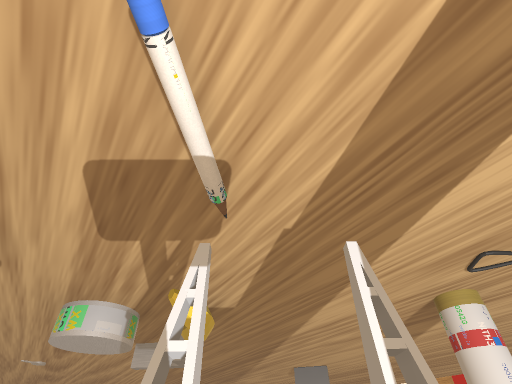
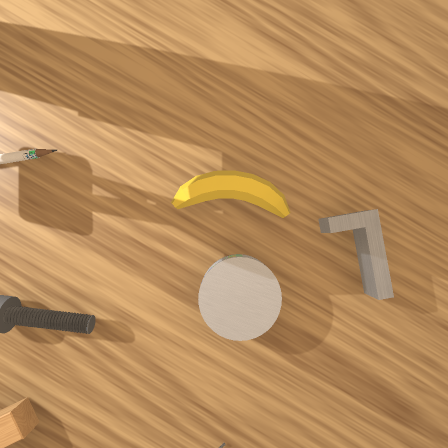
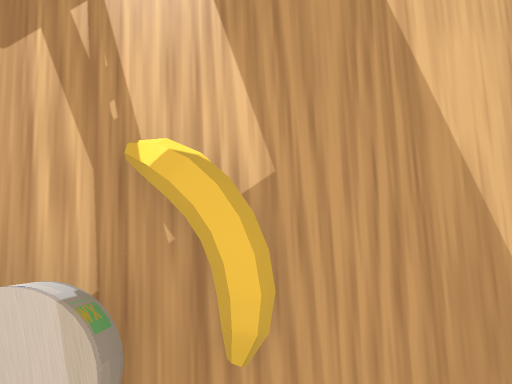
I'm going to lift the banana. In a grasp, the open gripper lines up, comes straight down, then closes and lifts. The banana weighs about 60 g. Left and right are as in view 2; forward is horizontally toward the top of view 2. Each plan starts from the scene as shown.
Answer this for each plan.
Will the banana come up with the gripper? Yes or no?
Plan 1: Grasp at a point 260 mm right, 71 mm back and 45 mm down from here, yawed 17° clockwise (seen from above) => Yes
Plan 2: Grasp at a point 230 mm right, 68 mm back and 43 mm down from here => Yes
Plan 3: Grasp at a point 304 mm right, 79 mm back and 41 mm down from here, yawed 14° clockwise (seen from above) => No
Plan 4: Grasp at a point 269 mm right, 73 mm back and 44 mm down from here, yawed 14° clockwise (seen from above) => Yes
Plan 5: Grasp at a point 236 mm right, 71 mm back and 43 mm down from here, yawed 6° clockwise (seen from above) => Yes
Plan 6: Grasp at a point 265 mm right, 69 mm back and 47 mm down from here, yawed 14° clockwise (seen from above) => Yes
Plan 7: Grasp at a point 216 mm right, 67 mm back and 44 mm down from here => Yes
